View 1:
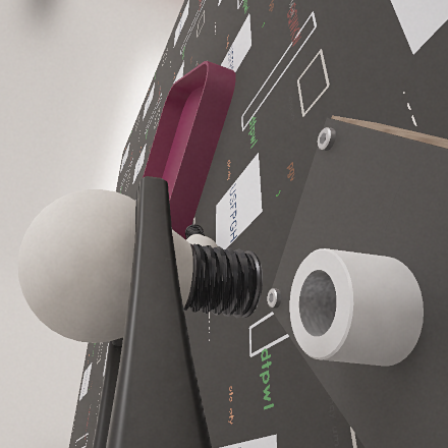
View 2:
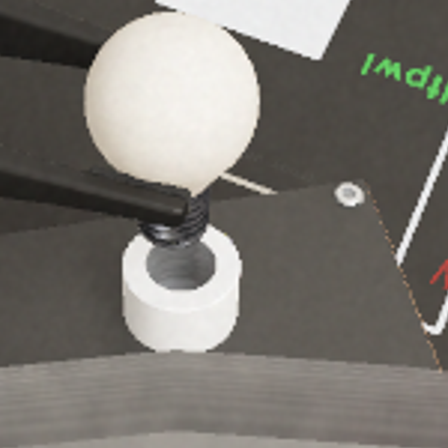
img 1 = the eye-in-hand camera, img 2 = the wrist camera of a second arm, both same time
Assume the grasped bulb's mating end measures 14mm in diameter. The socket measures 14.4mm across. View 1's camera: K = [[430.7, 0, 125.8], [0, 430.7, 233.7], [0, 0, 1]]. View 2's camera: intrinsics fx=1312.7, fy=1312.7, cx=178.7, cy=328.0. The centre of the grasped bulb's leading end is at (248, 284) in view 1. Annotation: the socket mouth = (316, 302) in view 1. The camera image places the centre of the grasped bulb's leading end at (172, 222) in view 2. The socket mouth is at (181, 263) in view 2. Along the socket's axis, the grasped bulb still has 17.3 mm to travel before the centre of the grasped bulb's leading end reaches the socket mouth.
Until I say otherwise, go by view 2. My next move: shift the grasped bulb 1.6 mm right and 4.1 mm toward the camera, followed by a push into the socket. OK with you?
Not yet. That move goes the wrong way. Move the grasped bulb 1.6 mm right and 4.1 mm away from the camera. Then push it straight in.
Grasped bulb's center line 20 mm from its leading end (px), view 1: (152, 272)
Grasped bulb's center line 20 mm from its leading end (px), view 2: (172, 148)
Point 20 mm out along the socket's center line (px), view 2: (181, 196)
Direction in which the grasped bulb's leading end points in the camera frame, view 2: [0.00, 0.58, 0.81]
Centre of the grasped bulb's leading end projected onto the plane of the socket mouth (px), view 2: (172, 279)
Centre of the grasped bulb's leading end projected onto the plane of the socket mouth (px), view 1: (327, 293)
